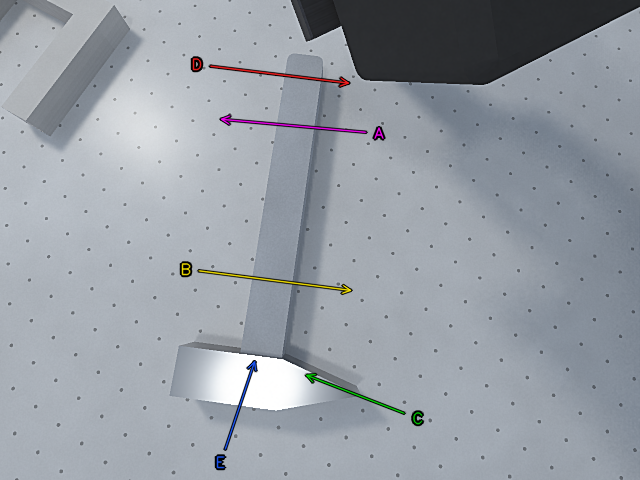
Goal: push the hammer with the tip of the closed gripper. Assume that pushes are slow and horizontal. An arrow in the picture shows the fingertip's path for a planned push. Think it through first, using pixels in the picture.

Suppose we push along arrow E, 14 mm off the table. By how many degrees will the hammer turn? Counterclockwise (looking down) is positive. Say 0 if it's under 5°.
Center of mass: (257, 354)
Path: (225, 449) to (254, 361)
The line of the push goes through the center of mass.
That leaves almost no lever to turn it.
Answer: 0
